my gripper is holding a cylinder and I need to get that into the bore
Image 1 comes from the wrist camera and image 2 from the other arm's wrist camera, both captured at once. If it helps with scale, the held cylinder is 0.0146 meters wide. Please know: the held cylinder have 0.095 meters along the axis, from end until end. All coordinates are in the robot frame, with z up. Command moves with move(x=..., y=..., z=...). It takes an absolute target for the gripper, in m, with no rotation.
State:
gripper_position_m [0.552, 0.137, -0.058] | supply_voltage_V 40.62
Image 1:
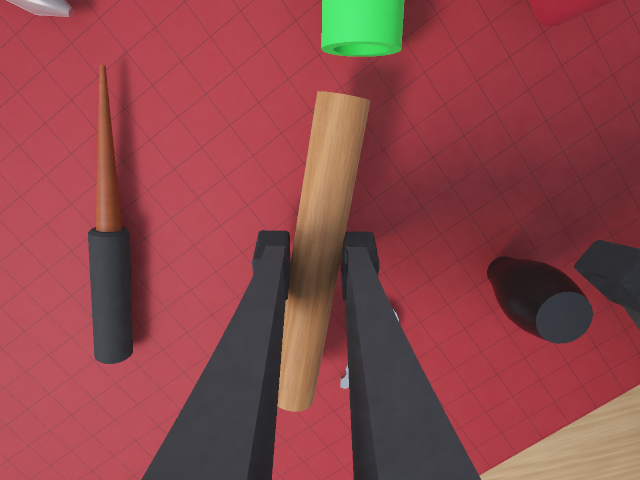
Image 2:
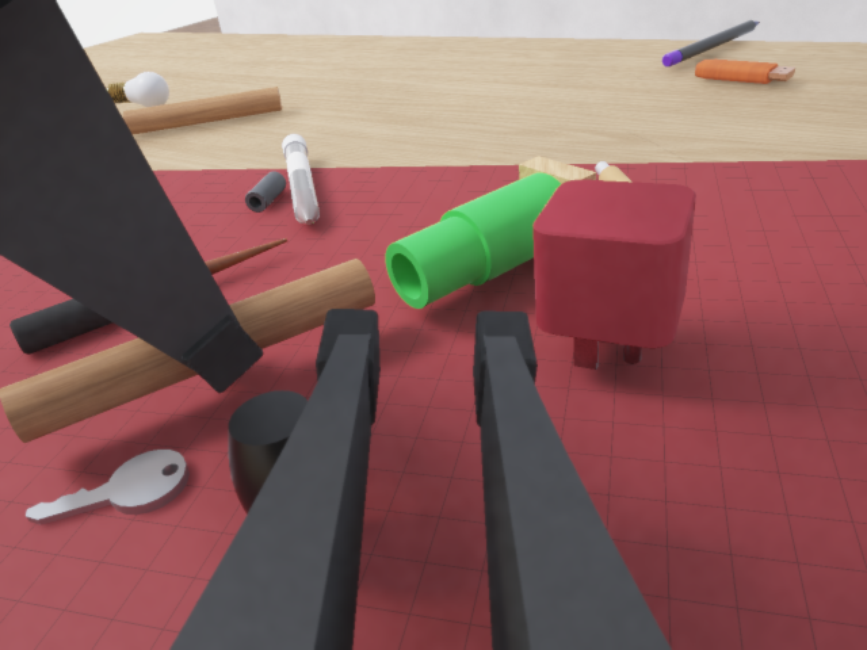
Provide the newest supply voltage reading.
40.62 V
